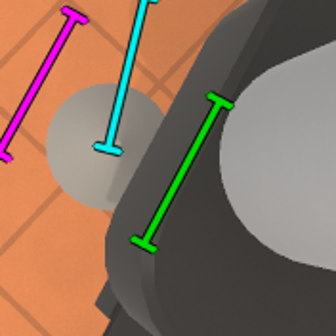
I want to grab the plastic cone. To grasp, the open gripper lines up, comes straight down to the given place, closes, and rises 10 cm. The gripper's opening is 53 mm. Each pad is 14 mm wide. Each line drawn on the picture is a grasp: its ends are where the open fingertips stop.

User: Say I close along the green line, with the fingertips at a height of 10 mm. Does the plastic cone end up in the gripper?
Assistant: No.
